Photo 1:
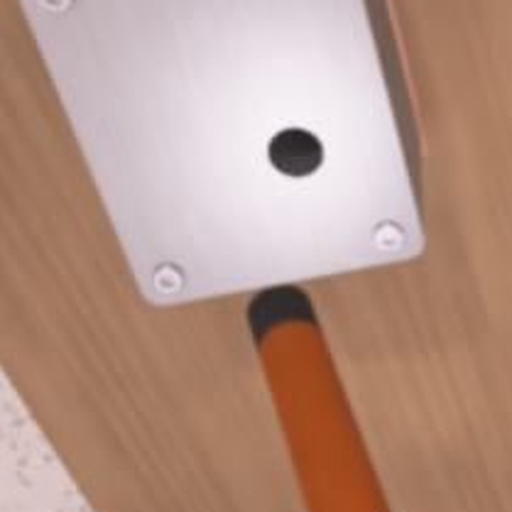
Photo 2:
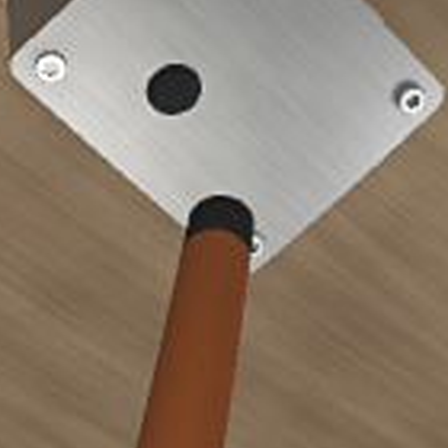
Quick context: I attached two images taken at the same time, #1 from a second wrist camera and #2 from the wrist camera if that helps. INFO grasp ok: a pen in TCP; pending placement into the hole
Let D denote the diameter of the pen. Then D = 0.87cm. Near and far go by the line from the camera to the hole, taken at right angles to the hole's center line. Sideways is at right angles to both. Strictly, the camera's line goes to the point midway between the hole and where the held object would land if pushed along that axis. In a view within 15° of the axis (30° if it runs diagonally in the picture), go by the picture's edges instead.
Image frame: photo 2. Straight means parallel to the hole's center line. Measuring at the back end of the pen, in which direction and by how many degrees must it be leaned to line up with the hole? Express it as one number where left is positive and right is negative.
-16°

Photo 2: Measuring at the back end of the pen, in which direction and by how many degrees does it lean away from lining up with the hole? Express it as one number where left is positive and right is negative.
+16°
